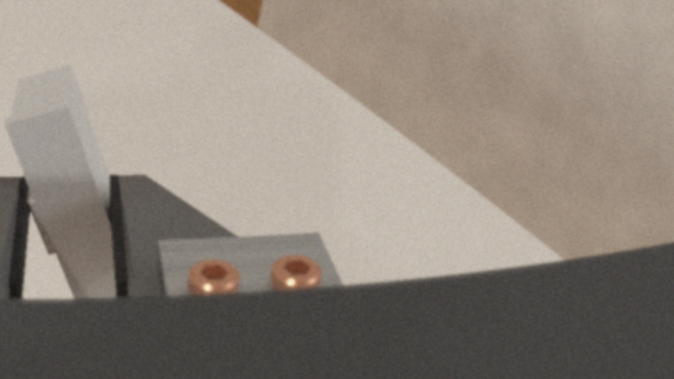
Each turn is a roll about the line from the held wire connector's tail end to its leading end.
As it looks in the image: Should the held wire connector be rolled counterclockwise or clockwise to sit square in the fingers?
clockwise
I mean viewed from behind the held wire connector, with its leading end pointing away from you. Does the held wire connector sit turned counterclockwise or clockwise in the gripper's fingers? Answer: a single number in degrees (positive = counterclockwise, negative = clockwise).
17
